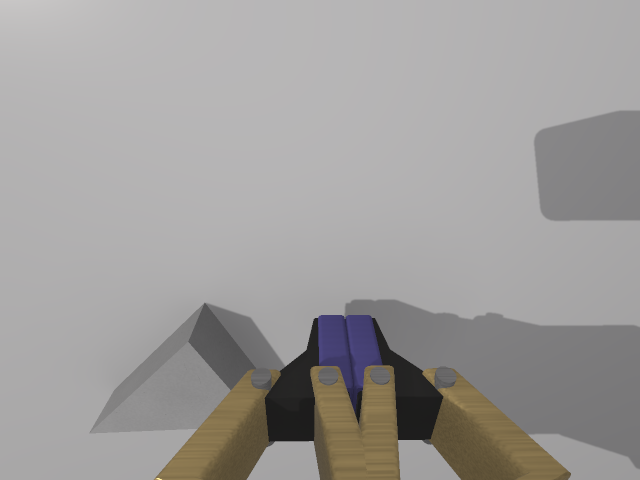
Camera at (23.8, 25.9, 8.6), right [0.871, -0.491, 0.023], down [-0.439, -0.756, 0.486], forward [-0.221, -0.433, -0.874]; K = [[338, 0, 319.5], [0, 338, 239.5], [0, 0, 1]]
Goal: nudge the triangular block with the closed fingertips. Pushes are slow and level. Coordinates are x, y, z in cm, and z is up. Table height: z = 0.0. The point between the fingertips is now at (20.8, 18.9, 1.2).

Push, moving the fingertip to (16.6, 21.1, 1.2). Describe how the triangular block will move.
It slides, and turns counterclockwise by about 40° (seen from above).
